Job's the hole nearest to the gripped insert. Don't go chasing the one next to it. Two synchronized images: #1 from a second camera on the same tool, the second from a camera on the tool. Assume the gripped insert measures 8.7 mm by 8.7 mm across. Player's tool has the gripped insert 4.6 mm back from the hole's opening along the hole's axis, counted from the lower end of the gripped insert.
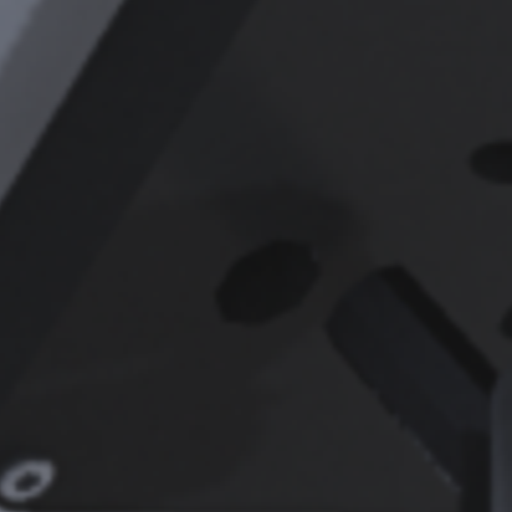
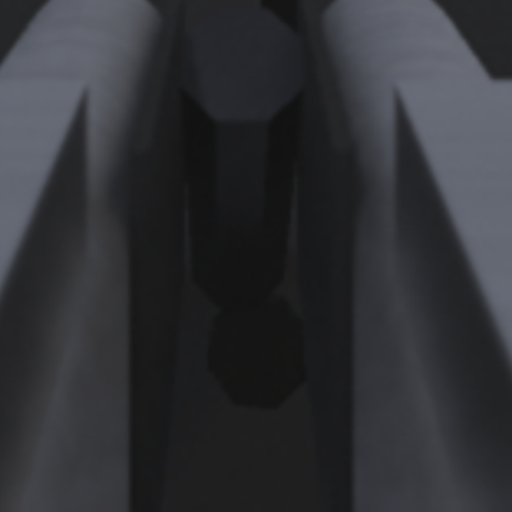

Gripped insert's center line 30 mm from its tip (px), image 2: (240, 115)
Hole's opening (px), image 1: (268, 283)
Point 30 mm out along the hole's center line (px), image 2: (264, 342)
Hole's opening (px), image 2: (258, 349)
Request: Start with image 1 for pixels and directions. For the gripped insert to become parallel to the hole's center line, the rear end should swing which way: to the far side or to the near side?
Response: Near side
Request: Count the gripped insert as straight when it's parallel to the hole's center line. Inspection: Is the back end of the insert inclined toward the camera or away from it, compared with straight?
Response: The back end is inclined 11° away from the camera.
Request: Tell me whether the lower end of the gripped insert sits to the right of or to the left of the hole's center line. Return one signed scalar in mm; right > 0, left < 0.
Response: 7
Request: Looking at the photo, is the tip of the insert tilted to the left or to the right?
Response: To the left.
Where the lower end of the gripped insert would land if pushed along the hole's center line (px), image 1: (346, 268)
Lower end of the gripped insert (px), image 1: (366, 303)
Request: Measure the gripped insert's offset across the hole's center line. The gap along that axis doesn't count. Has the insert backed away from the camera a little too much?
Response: Yes
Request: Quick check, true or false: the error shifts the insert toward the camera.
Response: False
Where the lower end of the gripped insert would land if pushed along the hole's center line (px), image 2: (238, 263)
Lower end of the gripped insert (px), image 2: (237, 259)
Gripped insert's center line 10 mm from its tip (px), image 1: (434, 382)
